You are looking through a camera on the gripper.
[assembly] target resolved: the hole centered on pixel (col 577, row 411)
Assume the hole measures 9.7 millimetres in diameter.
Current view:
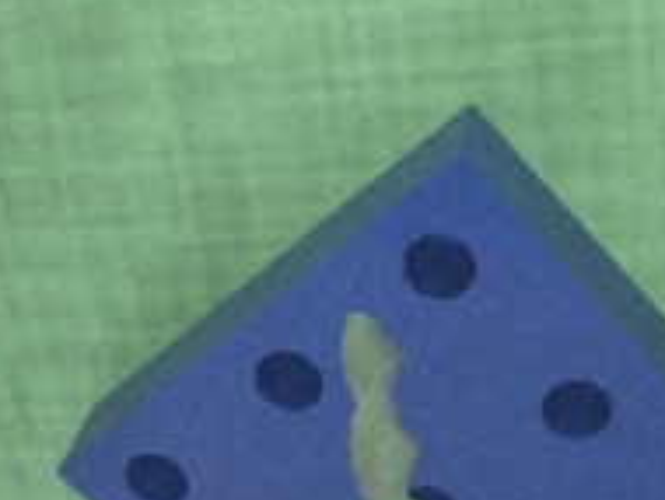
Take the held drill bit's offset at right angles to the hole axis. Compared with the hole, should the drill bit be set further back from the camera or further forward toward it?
Further back
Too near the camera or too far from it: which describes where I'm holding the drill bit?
Too near the camera.
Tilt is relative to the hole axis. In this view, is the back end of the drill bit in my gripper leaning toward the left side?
No
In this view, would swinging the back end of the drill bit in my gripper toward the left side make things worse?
No
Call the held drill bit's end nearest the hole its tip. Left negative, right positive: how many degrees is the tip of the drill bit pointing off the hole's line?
-11.2°
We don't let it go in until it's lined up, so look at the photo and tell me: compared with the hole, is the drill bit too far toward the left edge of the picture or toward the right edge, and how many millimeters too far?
Toward the left edge, 28 mm
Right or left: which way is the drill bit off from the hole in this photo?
It's off to the left.
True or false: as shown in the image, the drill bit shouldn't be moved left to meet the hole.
True
